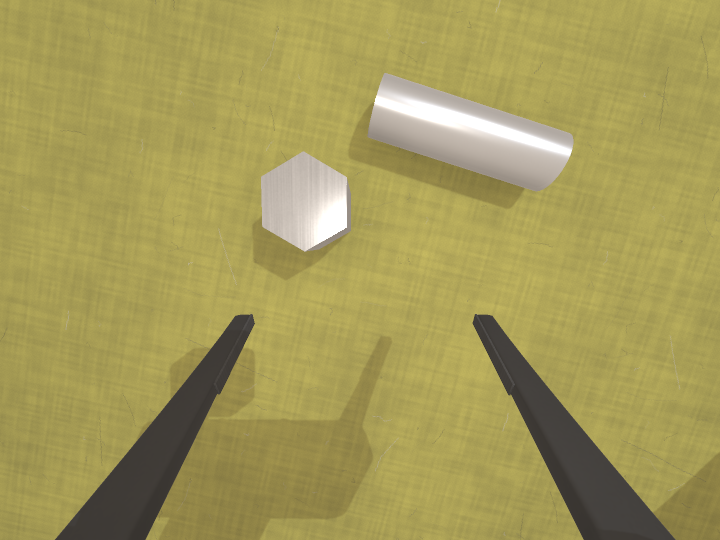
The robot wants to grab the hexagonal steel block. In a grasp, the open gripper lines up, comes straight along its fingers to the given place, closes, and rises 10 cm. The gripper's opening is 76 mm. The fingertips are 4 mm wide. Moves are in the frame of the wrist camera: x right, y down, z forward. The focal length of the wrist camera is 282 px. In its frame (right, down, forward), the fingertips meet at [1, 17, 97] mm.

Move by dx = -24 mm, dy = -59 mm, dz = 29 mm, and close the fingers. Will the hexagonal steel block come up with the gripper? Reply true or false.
true

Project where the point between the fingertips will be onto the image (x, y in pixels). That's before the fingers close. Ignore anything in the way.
[308, 175]

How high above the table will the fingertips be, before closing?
26 mm
